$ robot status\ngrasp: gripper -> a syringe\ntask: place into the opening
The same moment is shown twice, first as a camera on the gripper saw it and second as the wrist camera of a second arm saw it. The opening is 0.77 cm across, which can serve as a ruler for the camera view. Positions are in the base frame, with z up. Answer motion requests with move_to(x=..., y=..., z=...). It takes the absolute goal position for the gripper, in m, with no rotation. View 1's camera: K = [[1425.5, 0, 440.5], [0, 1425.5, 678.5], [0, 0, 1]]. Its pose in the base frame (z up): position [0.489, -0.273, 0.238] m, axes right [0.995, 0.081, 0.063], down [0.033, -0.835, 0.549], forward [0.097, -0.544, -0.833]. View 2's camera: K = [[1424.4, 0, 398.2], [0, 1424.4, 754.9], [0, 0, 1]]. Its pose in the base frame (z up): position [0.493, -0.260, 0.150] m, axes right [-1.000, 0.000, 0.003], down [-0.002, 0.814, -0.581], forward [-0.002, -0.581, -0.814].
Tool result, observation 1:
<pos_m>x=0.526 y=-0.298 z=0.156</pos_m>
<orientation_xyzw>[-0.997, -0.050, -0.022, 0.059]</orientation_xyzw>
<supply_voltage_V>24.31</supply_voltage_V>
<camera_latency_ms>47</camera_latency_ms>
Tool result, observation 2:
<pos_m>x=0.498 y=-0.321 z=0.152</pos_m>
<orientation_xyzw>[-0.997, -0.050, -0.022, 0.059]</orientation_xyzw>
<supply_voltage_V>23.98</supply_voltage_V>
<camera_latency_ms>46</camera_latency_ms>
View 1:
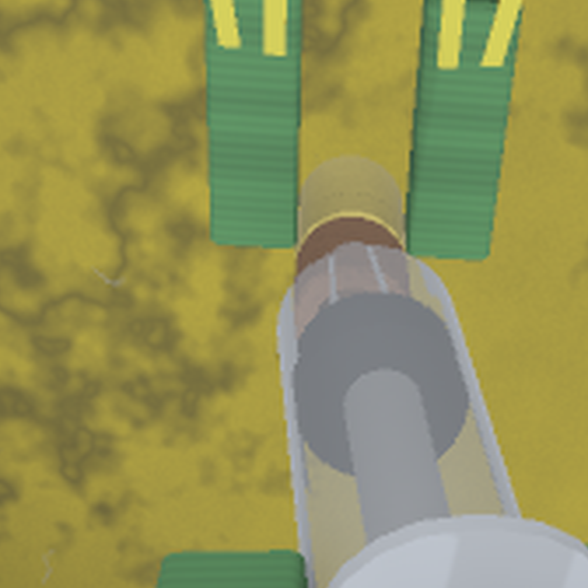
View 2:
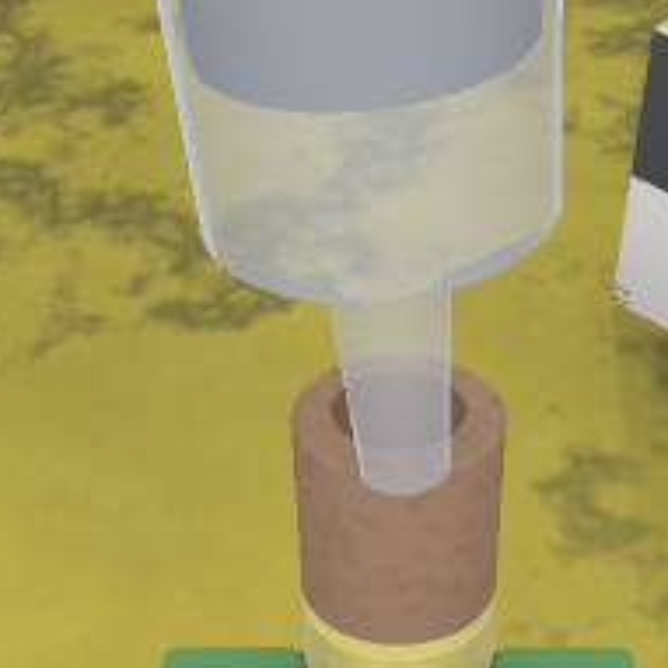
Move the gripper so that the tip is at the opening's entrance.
move_to(x=0.498, y=-0.328, z=0.150)

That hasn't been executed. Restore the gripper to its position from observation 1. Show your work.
Now at x=0.498 y=-0.321 z=0.152
Move by x=0.028 y=0.023 z=0.004
x: 0.498 + 0.028 = 0.526
y: -0.321 + 0.023 = -0.298
z: 0.152 + 0.004 = 0.156
=> move_to(x=0.526, y=-0.298, z=0.156)
